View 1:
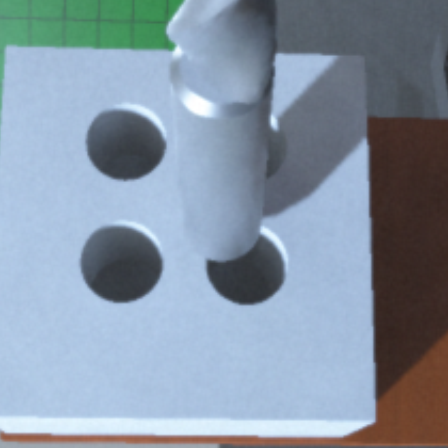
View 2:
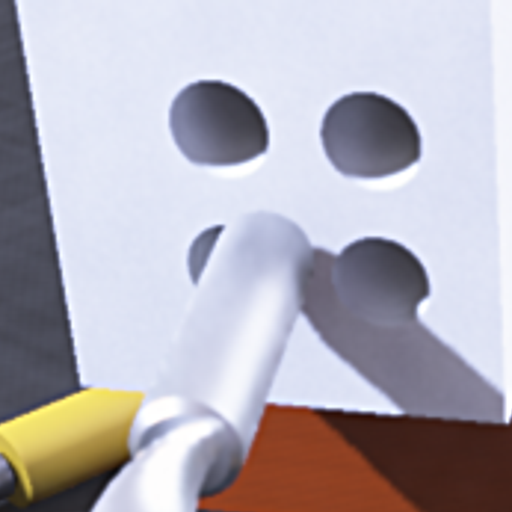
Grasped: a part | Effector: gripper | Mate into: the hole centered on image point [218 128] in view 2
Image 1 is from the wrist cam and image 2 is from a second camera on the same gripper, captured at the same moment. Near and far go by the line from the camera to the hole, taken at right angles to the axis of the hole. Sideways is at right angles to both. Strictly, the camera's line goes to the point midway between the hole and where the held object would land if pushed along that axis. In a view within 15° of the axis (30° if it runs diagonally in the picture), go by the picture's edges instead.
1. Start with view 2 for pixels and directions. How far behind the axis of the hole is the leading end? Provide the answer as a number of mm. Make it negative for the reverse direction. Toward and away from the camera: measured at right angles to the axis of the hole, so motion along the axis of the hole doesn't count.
+7

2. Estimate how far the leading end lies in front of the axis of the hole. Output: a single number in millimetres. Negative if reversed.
-7

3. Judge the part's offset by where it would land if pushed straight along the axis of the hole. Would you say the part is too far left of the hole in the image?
No

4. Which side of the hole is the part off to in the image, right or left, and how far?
Right, 10 mm

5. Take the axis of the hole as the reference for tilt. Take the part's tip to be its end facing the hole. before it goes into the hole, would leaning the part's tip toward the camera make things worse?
no

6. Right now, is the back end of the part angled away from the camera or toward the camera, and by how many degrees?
Toward the camera, 6 degrees

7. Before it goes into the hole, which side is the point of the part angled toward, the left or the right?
It's angled toward the left.

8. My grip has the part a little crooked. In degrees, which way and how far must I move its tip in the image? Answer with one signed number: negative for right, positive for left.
-4°
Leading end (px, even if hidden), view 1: x=221, y=225
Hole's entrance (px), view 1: x=122, y=261
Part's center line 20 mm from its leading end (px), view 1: x=221, y=159
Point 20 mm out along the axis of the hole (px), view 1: x=117, y=223
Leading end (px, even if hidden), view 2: x=268, y=252
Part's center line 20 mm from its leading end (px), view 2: x=231, y=342
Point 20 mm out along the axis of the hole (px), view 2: x=150, y=220
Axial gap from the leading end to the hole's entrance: 2 mm
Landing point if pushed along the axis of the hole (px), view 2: x=273, y=244
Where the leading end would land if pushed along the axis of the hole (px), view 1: x=220, y=229
